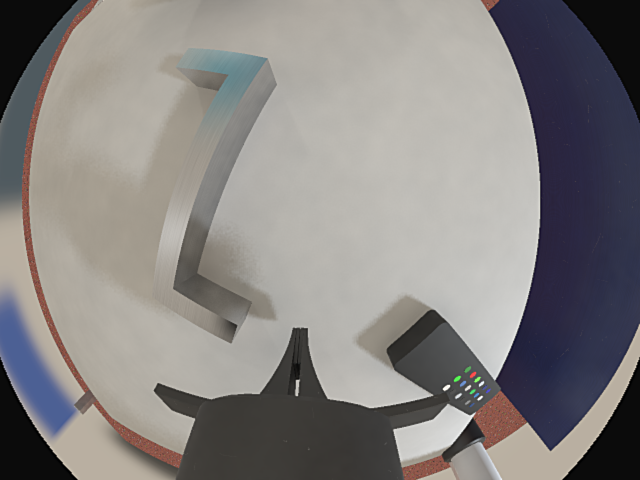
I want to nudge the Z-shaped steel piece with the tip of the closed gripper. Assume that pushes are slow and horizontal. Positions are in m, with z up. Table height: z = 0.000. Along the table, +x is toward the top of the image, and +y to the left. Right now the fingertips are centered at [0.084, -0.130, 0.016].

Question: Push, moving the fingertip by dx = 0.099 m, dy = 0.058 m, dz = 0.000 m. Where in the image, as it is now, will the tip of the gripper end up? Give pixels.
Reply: [196, 170]

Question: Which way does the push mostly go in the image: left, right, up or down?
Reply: up

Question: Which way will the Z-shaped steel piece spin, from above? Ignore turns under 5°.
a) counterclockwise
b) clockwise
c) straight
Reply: c
